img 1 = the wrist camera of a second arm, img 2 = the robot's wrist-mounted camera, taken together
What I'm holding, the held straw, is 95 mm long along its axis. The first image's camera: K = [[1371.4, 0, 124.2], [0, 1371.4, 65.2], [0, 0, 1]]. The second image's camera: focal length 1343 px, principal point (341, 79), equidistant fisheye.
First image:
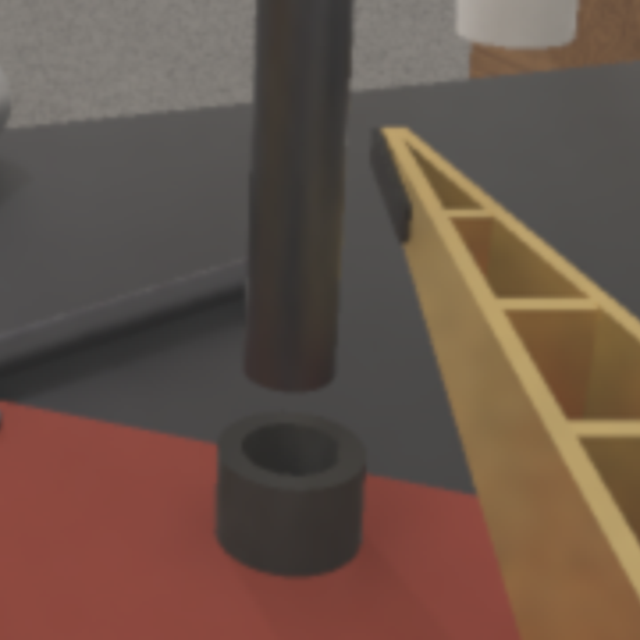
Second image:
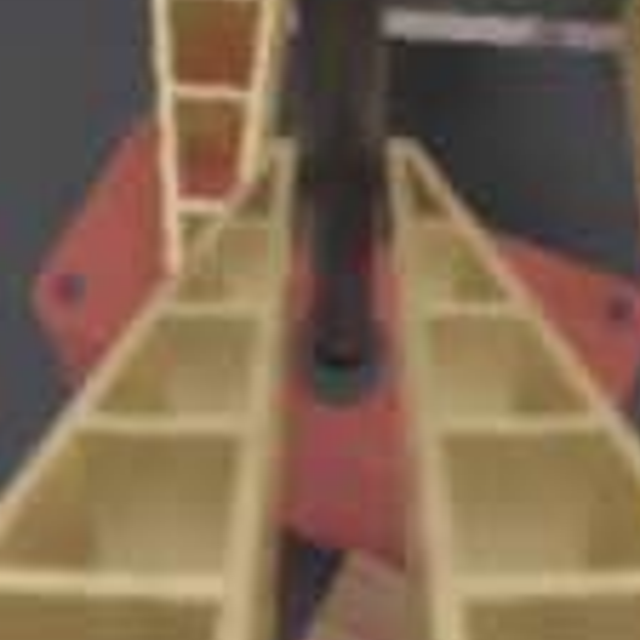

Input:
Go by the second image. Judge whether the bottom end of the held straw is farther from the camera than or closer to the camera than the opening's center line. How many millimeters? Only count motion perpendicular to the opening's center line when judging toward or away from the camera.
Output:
Closer, 1.6 mm
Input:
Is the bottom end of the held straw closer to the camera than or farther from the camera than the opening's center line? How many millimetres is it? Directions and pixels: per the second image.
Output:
Closer, 1.6 mm
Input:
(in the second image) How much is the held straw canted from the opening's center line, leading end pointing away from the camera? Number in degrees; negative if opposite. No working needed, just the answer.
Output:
0
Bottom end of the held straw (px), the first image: (289, 370)
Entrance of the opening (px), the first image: (291, 448)
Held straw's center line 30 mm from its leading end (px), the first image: (303, 43)
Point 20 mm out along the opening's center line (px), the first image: (300, 239)
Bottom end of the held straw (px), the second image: (341, 331)
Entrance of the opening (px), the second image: (340, 341)
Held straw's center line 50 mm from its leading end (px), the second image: (341, 129)
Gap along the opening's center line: 6.8 mm
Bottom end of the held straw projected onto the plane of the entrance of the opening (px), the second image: (341, 352)
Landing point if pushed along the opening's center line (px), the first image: (286, 439)
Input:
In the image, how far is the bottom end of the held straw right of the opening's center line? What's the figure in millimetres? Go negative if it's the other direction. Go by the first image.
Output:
-0.5
